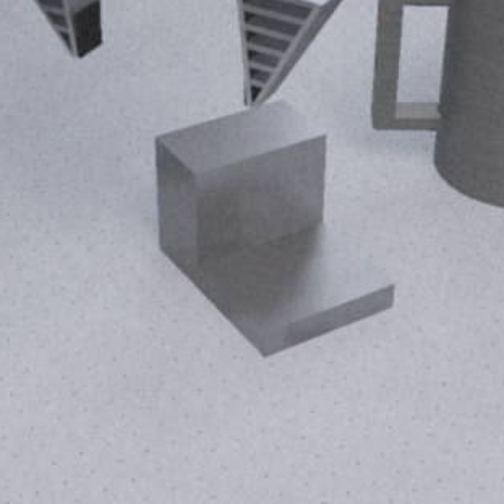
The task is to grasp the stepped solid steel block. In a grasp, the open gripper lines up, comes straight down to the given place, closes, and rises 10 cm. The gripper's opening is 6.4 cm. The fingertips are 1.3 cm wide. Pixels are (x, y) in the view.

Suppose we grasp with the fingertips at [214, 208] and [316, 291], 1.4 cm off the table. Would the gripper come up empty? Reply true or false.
true
